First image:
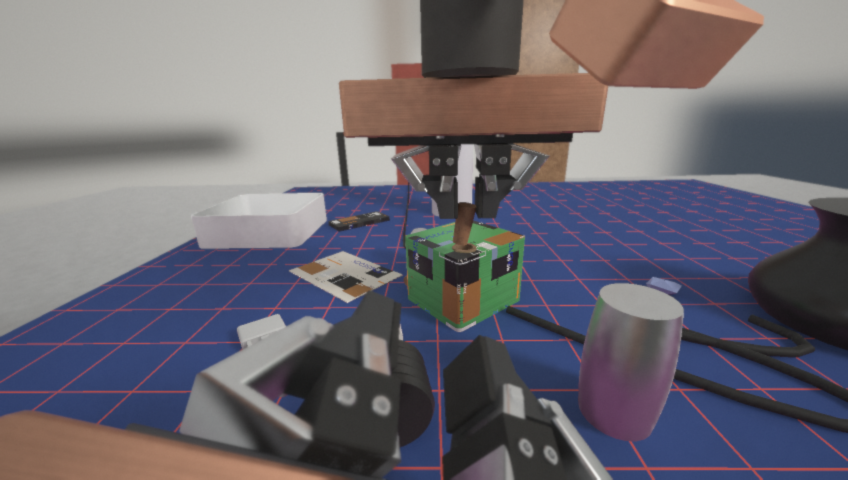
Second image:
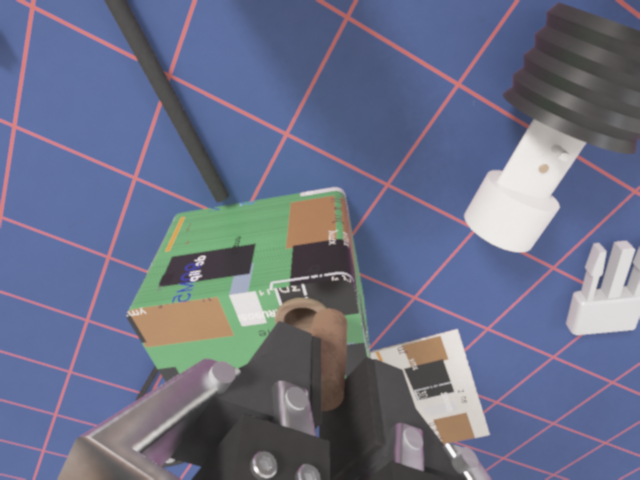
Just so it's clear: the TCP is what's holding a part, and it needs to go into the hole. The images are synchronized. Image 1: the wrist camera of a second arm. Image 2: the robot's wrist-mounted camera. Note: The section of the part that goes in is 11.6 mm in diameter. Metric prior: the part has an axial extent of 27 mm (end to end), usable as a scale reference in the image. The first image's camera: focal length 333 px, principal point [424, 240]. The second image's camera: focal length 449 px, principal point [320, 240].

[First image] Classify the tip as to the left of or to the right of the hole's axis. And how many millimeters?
Left, 3 mm

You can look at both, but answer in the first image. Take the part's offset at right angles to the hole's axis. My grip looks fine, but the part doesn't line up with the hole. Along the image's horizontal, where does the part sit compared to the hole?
To the left of it.

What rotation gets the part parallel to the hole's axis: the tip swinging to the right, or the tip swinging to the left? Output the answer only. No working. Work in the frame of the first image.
Right

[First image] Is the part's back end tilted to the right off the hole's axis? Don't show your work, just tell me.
Yes

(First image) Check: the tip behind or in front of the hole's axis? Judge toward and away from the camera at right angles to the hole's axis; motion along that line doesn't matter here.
In front

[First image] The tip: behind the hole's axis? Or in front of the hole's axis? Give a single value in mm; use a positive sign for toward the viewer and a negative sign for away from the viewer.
+10
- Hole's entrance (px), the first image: [464, 246]
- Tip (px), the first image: [459, 242]
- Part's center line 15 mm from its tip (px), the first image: [464, 221]
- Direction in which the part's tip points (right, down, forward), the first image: [-0.14, 0.91, 0.38]
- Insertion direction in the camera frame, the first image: [0.02, 0.94, 0.34]
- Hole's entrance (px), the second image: [302, 321]
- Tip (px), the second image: [330, 322]
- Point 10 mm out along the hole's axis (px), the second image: [301, 345]
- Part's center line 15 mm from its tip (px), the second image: [324, 358]
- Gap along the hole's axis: 7 mm
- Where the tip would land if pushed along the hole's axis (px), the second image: [329, 305]
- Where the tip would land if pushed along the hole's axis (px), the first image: [459, 252]
